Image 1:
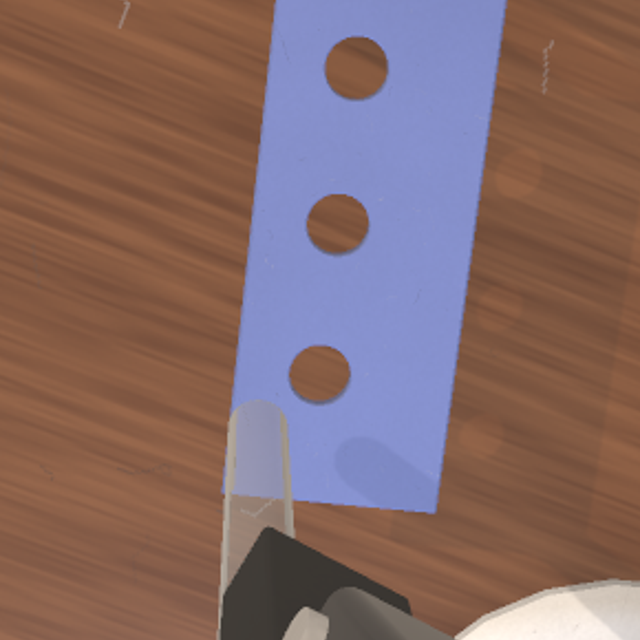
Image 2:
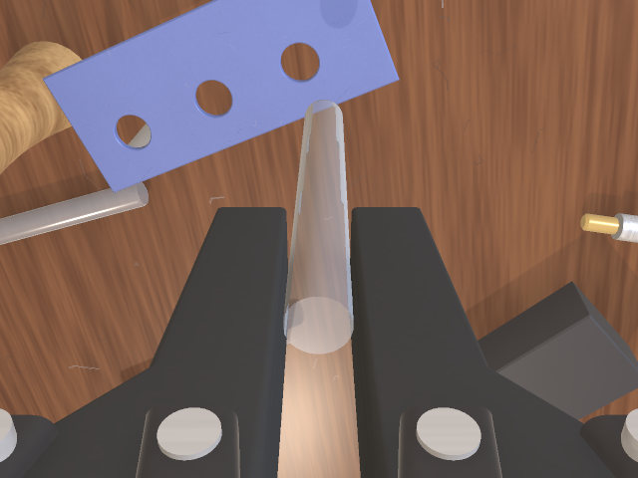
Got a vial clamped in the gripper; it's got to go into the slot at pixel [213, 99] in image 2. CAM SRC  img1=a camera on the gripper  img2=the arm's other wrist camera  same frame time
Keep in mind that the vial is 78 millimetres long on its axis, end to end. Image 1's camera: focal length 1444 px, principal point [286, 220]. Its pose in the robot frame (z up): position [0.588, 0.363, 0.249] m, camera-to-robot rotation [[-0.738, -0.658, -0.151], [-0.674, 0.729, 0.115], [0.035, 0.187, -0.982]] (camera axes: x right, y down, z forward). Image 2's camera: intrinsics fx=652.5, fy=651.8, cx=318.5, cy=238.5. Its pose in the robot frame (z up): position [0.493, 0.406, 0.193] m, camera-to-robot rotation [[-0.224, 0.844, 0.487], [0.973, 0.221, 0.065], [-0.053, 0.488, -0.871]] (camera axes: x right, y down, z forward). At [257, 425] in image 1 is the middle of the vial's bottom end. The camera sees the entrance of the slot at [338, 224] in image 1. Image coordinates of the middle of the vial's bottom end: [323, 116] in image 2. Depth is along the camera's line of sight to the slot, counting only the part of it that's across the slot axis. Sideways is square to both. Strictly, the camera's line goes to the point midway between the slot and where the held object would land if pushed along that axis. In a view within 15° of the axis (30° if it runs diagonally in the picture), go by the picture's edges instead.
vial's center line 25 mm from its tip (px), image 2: [322, 158]
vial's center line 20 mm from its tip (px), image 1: [258, 481]

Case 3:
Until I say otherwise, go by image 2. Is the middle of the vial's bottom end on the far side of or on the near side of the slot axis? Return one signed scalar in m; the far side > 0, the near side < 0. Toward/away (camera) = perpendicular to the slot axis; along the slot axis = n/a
-0.0128

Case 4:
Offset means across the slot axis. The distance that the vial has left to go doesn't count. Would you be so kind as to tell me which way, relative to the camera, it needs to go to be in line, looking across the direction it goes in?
Away from the camera
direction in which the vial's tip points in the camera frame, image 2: [0.02, -0.48, 0.88]
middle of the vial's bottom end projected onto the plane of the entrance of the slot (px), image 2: [327, 94]
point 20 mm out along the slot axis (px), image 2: [195, 126]
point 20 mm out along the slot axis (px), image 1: [348, 252]
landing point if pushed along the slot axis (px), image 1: [256, 388]
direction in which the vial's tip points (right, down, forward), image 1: [-0.02, -0.22, 0.97]

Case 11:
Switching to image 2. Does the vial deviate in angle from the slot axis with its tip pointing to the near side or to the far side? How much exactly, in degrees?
far side, 1 degree

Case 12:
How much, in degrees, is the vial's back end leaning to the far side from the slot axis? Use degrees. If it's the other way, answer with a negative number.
-1
